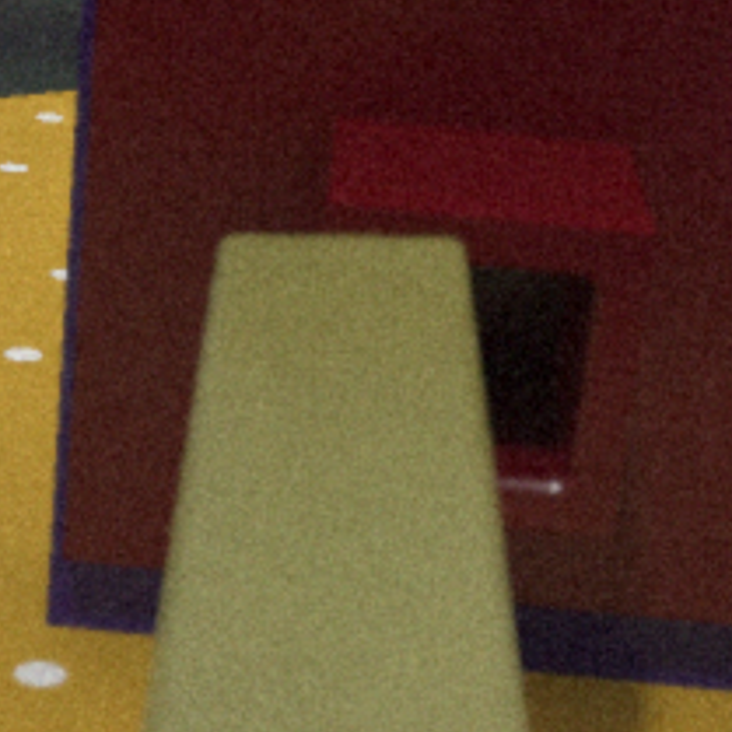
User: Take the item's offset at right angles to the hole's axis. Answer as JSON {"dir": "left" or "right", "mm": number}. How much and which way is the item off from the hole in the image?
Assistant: {"dir": "left", "mm": 8}
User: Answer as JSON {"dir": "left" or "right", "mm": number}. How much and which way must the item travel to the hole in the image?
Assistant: {"dir": "right", "mm": 8}
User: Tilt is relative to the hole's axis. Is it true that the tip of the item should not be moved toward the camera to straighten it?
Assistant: Yes
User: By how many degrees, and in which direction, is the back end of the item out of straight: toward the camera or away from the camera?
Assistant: 2°, away from the camera
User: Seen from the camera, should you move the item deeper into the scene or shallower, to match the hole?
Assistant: Deeper
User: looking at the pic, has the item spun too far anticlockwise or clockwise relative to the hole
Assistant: anticlockwise
